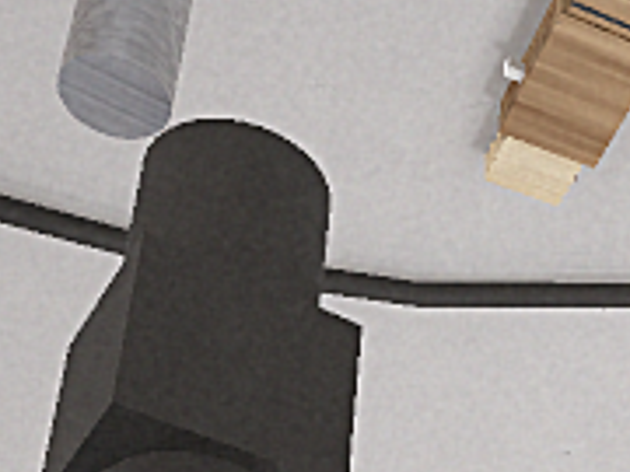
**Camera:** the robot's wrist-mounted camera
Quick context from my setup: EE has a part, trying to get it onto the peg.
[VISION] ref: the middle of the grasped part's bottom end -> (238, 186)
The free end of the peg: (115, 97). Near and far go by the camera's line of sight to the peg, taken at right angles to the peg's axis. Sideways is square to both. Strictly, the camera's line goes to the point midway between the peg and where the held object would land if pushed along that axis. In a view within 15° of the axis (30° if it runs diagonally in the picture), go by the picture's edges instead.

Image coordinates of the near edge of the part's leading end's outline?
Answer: (253, 121)

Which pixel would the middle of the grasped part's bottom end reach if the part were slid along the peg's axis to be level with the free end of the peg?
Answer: (246, 130)

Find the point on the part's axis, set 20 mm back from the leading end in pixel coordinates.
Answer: (214, 346)

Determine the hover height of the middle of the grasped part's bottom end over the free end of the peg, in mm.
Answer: 8

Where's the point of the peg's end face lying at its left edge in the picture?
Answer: (57, 80)

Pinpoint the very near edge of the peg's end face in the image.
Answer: (120, 57)

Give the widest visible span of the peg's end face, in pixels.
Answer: 120

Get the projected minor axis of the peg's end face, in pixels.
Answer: 78

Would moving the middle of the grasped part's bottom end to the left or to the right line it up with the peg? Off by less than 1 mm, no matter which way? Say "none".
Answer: Left

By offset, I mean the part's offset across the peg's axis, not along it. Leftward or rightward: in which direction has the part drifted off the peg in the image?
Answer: Rightward

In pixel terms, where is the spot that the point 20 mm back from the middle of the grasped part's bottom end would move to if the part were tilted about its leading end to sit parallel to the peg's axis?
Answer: (214, 346)

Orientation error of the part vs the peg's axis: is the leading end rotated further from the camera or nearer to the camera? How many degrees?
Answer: 0°

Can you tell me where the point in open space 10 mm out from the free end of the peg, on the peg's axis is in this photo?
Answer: (99, 171)

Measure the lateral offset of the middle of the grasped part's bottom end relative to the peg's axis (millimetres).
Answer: 12
